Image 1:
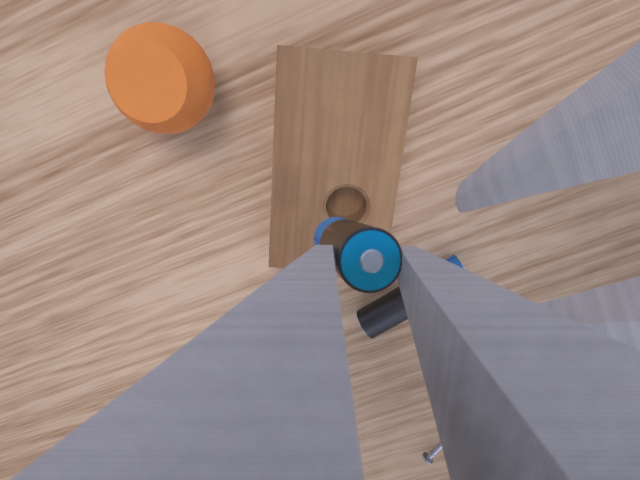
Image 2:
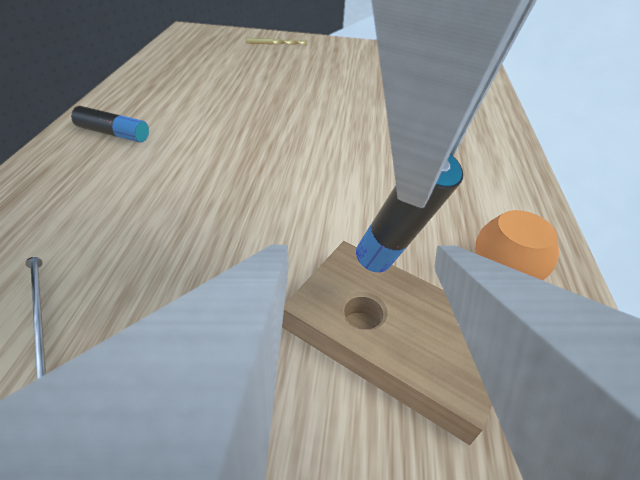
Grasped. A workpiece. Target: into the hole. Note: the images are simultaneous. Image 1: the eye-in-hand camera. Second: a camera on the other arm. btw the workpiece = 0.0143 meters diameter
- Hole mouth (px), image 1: (346, 207)
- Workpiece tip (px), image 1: (335, 238)
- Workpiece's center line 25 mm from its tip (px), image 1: (349, 247)
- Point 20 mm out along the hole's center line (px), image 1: (350, 226)
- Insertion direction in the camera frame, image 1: [0.00, -0.38, 0.92]
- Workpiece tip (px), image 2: (374, 255)
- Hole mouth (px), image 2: (364, 310)
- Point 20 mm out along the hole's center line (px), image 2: (370, 278)
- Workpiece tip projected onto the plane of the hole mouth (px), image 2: (365, 299)
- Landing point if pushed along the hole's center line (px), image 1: (332, 212)

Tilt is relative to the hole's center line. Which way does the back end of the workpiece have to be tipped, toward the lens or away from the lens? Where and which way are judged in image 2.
Away from the lens

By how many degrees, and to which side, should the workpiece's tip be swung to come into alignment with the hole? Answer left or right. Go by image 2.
14 degrees, right

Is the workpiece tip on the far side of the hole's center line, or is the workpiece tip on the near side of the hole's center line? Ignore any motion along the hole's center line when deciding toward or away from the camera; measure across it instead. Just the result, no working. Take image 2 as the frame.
Far side
